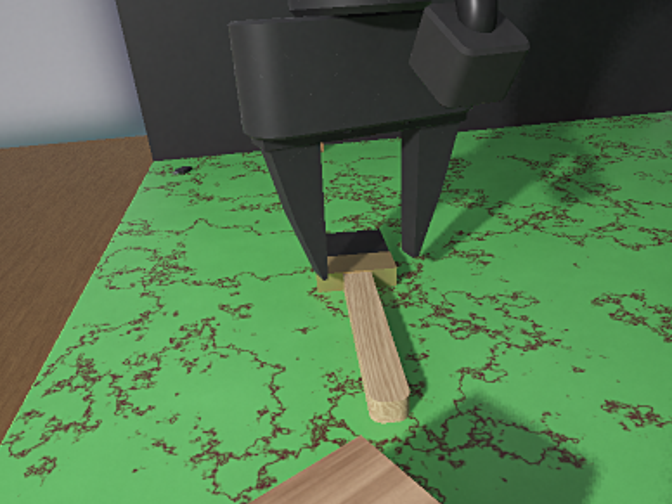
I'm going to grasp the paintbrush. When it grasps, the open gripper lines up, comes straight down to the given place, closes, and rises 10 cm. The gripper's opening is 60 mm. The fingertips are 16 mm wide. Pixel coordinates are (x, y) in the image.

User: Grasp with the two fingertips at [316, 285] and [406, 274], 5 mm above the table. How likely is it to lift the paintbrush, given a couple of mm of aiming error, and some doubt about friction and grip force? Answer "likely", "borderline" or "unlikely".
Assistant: borderline
